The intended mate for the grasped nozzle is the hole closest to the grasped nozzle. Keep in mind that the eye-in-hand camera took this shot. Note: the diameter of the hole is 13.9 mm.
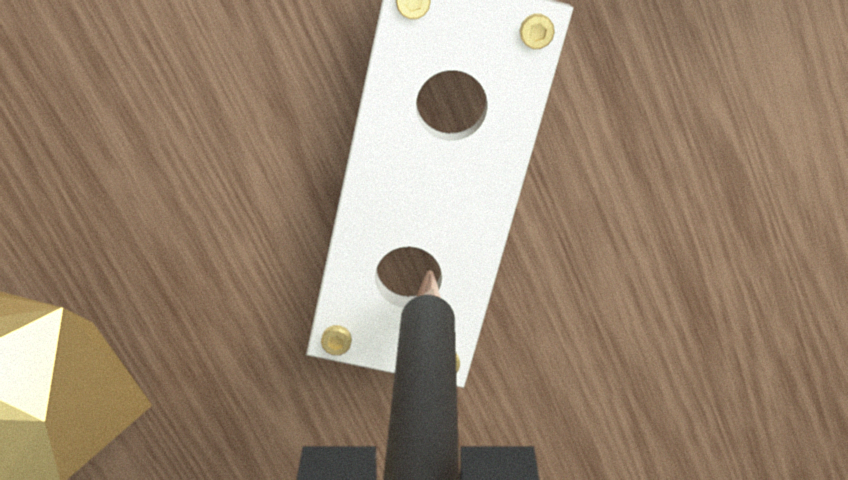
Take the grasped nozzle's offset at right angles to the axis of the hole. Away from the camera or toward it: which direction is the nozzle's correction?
Away from the camera.
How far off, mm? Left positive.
-4 mm
